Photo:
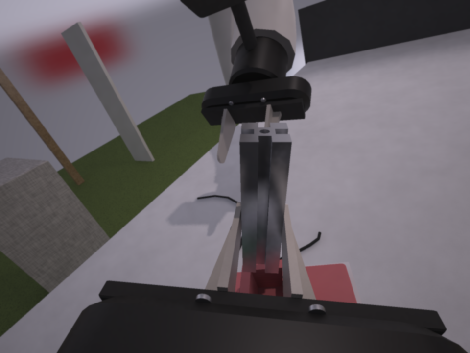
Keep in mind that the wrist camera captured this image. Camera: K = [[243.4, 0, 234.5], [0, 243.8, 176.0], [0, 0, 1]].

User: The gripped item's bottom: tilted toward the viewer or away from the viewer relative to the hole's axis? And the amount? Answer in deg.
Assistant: Away, 5°

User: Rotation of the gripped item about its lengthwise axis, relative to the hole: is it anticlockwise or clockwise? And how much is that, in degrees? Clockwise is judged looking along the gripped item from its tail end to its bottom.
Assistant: Anticlockwise, 3°

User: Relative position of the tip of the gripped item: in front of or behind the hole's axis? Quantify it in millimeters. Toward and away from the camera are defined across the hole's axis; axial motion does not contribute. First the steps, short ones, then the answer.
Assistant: Bottom at (260, 257), hole at (265, 283)
Gap along the axis ≈ 16.9 mm
Pushed straight in, it lands at (266, 275)
Its miss has a component of 7.8 px away from the viewer
Scale that way ≈ 1.41 px/mm
Offset = 7.8 / 1.41 = 5.5 mm
=> Behind, 5.5 mm

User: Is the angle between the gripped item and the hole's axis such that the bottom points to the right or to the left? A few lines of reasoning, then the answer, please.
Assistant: Bottom at (260, 257)
50 mm back along its center line: (262, 191)
If it were straight, that would be at (236, 192)
The difference has a component of 24.7 px to the right
At about 2.02 px/mm, that's 24.7 / 2.02 = 12.2 mm
Its tail end leans asin(12.2 / 50) = 14° that way, so its bottom points to the left
=> Left
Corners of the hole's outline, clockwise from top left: (250, 270), (282, 267), (283, 299), (248, 301)
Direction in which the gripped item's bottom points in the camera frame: [0.03, 0.83, 0.55]
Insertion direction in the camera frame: [0.29, 0.81, 0.50]
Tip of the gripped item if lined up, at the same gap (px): (259, 266)
